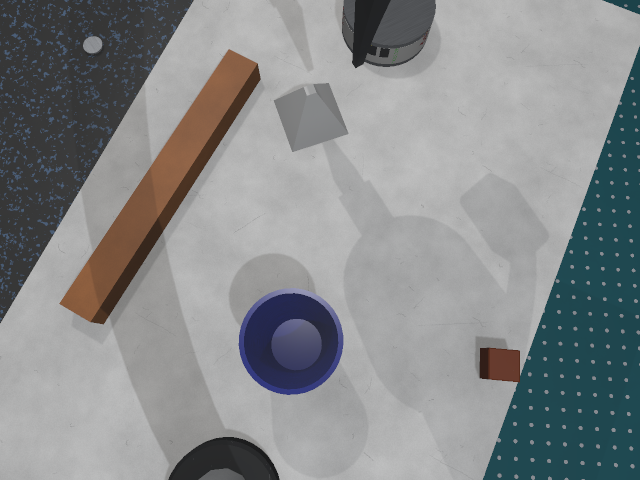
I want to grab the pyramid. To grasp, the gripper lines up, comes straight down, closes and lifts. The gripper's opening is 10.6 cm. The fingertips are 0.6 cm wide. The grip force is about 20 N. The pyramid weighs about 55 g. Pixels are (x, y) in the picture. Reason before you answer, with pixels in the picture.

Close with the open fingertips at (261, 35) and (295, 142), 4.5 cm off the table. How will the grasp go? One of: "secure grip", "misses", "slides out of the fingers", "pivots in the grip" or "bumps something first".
Way in: clear.
Between the pads: nothing. They close 1.5 cm to the side of it.
Answer: misses
